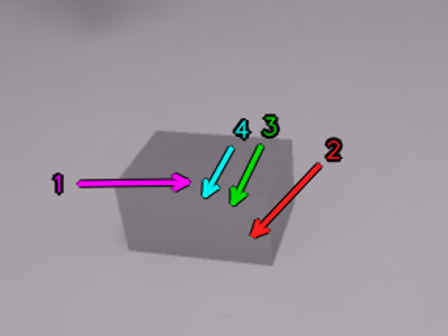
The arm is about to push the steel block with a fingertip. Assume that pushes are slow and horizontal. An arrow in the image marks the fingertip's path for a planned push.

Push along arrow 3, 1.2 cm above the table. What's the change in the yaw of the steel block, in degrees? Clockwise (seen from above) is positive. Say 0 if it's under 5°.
36
